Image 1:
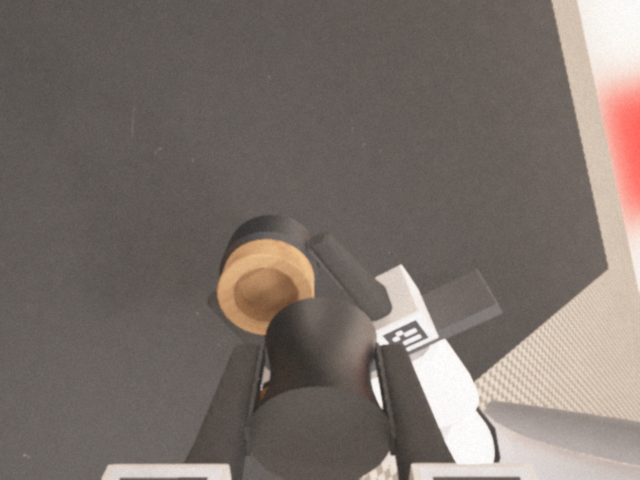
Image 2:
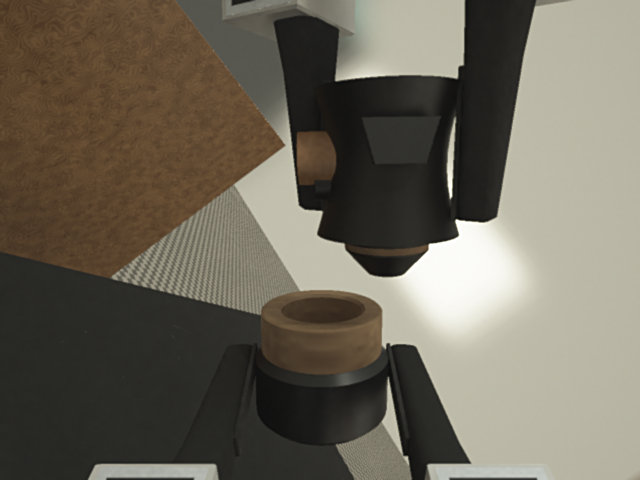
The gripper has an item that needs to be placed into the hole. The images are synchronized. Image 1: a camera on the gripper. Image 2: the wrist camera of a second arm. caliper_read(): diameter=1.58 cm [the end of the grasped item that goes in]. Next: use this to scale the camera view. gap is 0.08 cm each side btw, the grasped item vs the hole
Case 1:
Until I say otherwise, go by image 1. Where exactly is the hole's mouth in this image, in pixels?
[265, 297]

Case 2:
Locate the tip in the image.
[321, 322]

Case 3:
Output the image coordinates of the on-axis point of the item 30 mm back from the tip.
[319, 423]

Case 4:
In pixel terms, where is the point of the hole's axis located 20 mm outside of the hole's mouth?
[255, 347]

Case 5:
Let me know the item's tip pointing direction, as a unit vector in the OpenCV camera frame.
[0.01, -0.46, 0.89]

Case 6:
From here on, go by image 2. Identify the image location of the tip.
[386, 272]

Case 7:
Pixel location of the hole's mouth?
[321, 307]

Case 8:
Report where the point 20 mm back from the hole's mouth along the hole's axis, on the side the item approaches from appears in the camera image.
[321, 214]

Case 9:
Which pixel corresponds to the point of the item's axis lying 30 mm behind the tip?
[387, 109]

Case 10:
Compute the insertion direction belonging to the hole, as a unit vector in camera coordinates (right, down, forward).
[0.00, 0.98, 0.18]

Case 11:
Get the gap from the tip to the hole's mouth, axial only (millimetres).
10.0 mm

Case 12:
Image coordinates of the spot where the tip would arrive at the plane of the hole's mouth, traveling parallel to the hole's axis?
[384, 321]

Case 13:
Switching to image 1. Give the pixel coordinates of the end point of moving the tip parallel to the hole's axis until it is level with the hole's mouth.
[321, 299]

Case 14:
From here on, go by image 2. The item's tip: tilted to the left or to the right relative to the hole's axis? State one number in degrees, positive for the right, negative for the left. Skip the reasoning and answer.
1

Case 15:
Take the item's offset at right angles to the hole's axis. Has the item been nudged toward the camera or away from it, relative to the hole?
Toward it

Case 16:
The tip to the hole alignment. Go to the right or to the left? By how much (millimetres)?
left, 13.0 mm

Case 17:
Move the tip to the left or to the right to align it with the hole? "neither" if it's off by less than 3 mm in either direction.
left

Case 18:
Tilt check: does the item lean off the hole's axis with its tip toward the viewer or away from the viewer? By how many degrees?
0 degrees

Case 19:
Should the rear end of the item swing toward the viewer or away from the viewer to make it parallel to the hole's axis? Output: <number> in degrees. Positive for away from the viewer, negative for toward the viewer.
0

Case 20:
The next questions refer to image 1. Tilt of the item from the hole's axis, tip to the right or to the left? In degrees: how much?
right, 1 degree
